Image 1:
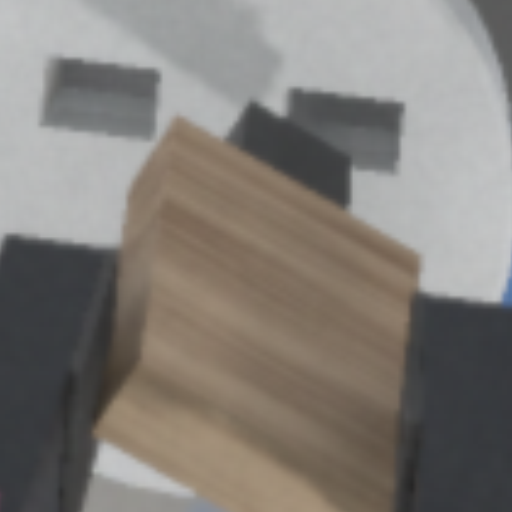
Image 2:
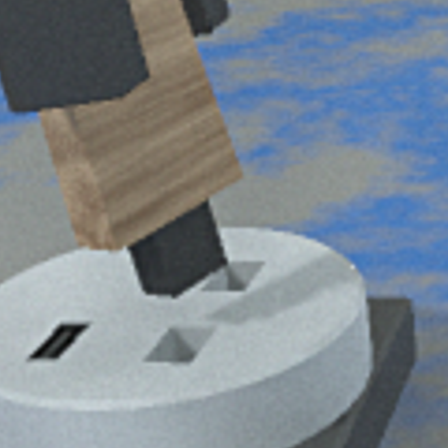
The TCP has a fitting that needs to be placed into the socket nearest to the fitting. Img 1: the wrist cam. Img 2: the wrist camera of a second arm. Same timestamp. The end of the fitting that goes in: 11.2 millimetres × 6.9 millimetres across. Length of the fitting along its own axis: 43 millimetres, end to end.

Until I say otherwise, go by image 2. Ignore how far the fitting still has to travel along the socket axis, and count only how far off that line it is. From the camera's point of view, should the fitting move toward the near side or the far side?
Toward the near side.
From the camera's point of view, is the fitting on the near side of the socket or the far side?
The far side.
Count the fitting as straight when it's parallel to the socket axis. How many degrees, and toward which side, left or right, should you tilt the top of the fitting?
9 degrees, right
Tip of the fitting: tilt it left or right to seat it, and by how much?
Left by 9°
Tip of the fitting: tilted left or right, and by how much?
Right by 9°
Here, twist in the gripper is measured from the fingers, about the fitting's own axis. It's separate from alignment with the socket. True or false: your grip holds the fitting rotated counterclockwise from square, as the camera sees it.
False
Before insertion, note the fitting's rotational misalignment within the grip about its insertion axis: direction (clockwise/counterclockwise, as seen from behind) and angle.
Clockwise, 26°
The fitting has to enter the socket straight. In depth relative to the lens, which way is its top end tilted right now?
Away from the lens
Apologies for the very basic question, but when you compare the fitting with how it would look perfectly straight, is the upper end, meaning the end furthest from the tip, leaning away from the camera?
Yes
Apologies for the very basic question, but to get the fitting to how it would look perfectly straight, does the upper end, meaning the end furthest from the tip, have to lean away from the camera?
No
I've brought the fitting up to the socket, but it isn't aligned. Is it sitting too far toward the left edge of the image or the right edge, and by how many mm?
The right edge, 2.3 mm
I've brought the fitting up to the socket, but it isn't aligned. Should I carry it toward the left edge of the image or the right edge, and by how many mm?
The left edge, 2.3 mm
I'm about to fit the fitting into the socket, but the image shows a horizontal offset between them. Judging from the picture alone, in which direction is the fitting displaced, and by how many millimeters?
Right, 2.3 mm.
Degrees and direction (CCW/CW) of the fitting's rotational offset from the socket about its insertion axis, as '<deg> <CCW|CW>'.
26 CW
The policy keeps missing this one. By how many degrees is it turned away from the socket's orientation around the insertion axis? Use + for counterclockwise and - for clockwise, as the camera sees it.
-26°
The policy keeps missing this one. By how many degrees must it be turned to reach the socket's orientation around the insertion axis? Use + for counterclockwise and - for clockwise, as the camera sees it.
26°
